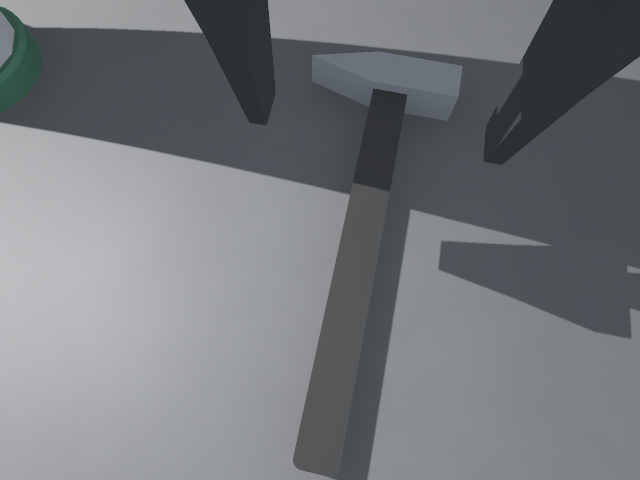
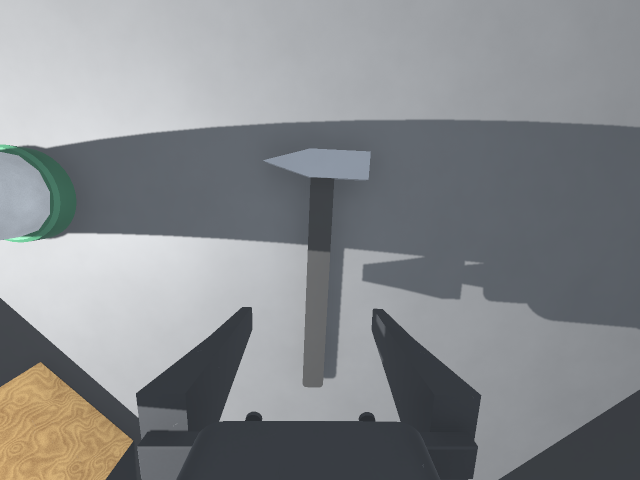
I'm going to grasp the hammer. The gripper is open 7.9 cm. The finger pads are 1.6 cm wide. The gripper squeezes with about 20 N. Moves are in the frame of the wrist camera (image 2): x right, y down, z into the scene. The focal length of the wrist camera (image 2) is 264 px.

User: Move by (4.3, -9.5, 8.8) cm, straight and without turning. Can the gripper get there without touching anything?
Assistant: No

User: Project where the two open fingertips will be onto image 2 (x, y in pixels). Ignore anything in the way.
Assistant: (318, 195) and (397, 197)

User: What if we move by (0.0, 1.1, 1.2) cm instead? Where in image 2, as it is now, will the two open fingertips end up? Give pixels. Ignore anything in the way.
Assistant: (256, 328) and (368, 329)

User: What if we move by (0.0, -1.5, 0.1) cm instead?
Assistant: (252, 294) and (371, 296)

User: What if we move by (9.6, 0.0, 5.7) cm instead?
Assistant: (379, 298) and (468, 299)
